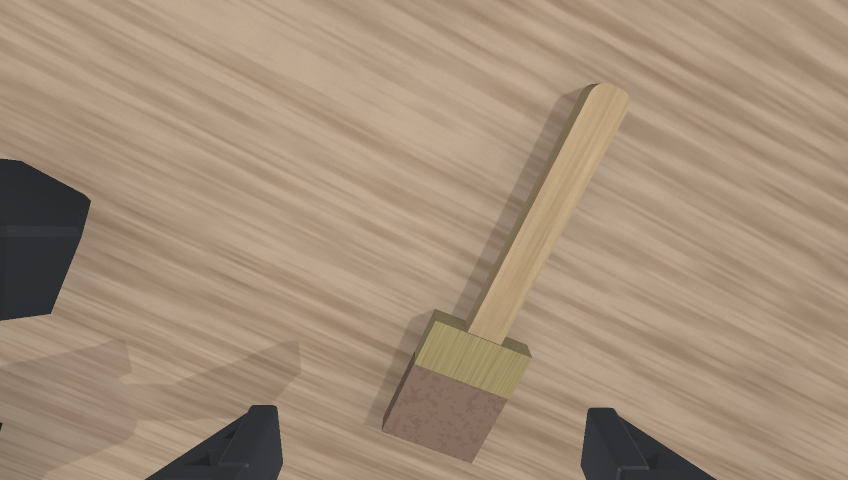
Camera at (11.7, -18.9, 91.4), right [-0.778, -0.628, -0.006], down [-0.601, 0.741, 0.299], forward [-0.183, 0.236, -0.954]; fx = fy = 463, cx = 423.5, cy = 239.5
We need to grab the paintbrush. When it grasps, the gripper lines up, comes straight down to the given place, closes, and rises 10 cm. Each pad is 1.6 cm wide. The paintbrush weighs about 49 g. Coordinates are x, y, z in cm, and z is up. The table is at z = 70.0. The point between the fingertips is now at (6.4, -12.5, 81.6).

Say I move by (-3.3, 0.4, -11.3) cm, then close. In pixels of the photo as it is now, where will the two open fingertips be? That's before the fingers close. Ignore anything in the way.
(399, 317) and (552, 318)

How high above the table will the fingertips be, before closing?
0.4 cm

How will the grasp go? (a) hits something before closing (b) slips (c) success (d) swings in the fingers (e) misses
c

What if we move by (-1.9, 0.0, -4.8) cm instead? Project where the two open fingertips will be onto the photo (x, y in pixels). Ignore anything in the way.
(363, 369) and (577, 370)

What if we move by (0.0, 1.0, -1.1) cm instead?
(273, 429) and (546, 431)

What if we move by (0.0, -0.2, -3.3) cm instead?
(314, 360) and (554, 362)
